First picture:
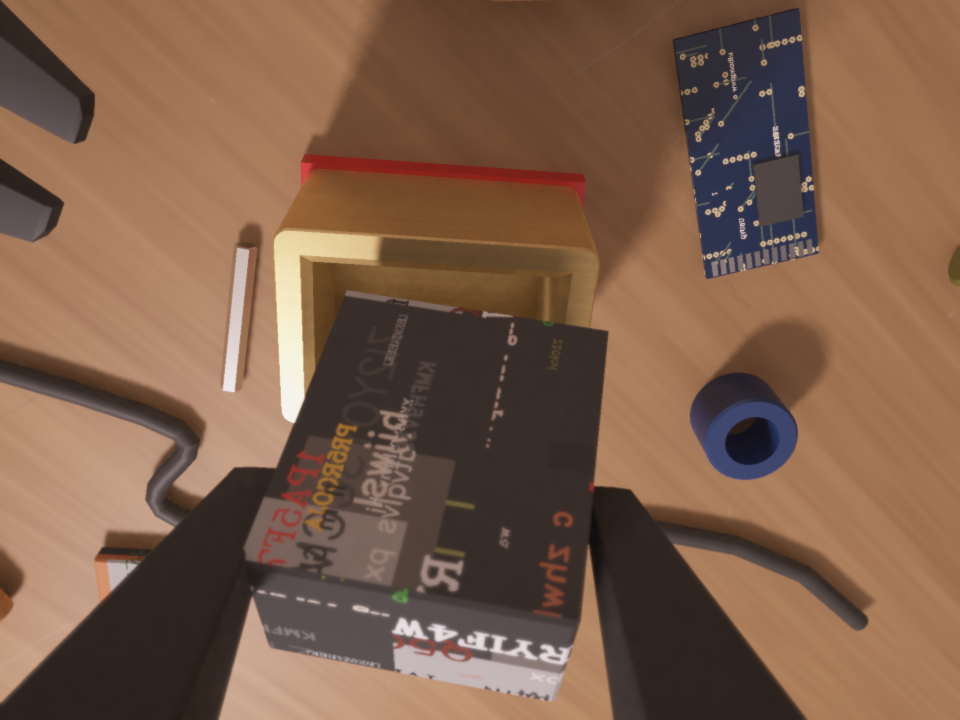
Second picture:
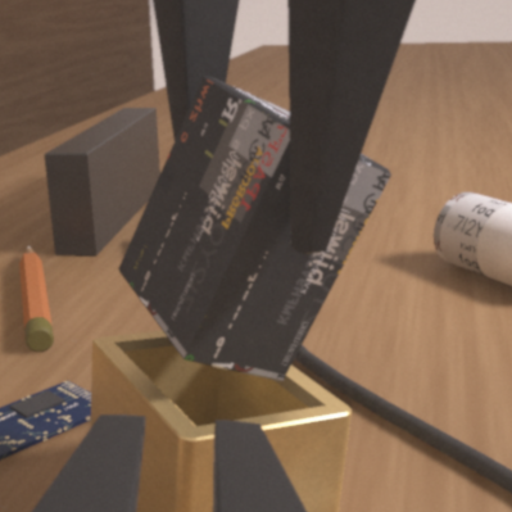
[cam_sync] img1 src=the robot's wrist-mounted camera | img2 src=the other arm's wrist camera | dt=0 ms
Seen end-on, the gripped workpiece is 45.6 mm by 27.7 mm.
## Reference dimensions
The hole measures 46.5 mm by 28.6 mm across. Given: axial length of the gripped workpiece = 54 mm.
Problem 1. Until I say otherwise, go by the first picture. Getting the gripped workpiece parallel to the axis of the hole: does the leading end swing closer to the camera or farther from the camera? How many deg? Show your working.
If it were straight, the gripped workpiece would be seen about 29° from end-on
It's seen about 49° from end-on
Its tail end leans 49 - 29 = 20° farther from the camera, so its leading end points closer to the camera
Answer: 20° farther
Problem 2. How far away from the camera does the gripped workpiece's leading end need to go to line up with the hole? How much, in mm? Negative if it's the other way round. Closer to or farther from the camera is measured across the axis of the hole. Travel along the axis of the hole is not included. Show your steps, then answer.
The first picture: leading end at (473, 360), hole at (432, 341)
The second picture: leading end at (195, 324), hole at (212, 371)
Let g be the gap along the axis, d the offset away from the first picture's camera, and s the offset to the right in the first picture
s ≈ 7.9 mm
In the first picture it looks 2.8 mm out along the axis: 0.47 g + 0.88 d - 0.04 s = 2.8
In the second picture it looks 11.2 mm out along the axis: 0.92 g + 0.19 d + 0.34 s = 11.2
Solving: g = 9.6 mm, d = -1.6 mm
Answer: 1.6
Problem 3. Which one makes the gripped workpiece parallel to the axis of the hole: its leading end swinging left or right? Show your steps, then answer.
Leading end at (473, 360)
50 mm back along its center line: (414, 611)
If it were straight, that would be at (474, 544)
The difference has a component of 57.3 px left
At about 7.18 px/mm, that's 57.3 / 7.18 = 8.0 mm
Its tail end leans asin(8.0 / 50) = 9° that way, so its leading end points right
Answer: Left
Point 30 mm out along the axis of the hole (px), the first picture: (425, 427)
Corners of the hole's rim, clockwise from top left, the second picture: (123, 344), (222, 333), (314, 403), (200, 421)
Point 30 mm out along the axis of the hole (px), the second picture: (221, 251)
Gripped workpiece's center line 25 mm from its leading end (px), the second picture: (238, 234)
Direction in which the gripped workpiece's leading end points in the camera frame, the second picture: [-0.42, 0.86, 0.28]
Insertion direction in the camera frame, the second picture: [-0.07, 0.94, 0.32]
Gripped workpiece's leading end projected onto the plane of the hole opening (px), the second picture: (193, 360)
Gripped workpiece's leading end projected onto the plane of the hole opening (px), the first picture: (473, 336)
